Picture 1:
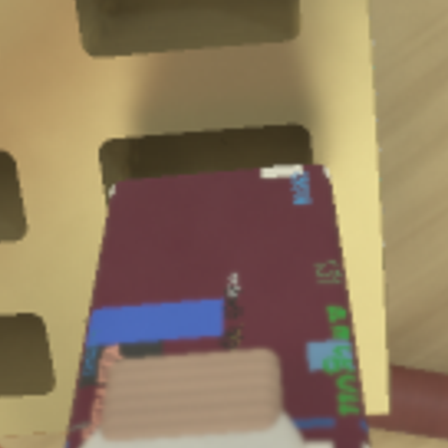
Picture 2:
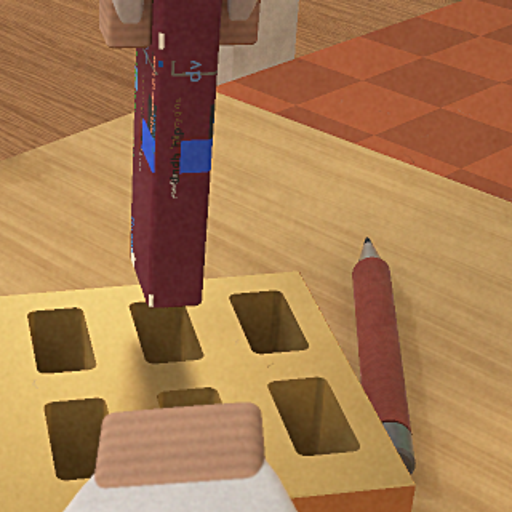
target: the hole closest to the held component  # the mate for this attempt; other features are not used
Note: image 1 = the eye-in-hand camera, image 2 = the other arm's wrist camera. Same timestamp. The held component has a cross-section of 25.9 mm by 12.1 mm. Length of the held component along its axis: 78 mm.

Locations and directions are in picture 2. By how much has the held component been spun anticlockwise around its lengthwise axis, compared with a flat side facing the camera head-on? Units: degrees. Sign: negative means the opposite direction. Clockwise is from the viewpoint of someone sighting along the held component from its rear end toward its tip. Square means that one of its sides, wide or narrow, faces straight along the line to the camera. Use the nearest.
11.5

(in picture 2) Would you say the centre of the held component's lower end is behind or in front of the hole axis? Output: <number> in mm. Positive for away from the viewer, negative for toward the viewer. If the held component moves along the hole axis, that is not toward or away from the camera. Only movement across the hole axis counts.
2.4

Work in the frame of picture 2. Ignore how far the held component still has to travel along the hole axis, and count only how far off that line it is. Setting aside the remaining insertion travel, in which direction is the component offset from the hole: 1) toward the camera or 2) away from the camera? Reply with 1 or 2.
2

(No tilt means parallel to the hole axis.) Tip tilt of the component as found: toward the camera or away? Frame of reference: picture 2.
As found, the tip is tilted 1.7° toward the camera.

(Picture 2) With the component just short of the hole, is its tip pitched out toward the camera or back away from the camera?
Out toward the camera

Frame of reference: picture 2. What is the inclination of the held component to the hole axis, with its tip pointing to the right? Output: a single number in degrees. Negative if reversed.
-1.7

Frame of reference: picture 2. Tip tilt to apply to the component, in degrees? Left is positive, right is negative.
-1.7°
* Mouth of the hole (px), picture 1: [207, 178]
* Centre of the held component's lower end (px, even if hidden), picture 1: [224, 215]
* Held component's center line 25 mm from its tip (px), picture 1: [222, 322]
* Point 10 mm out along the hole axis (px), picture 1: [204, 210]
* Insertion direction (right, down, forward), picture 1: [0.10, -0.54, 0.84]
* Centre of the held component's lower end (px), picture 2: [164, 280]
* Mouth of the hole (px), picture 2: [165, 330]
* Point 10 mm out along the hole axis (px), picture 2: [165, 291]
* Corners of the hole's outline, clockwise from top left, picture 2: [127, 302], [182, 298], [205, 359], [146, 364]
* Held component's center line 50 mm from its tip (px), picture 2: [175, 56]
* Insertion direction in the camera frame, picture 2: [0.01, 0.79, 0.61]
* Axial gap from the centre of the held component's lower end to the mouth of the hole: 11.4 mm
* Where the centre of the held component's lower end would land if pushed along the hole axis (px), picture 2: [164, 324]
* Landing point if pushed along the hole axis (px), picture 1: [226, 178]

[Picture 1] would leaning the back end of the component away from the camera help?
no

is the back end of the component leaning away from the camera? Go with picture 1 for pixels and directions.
yes
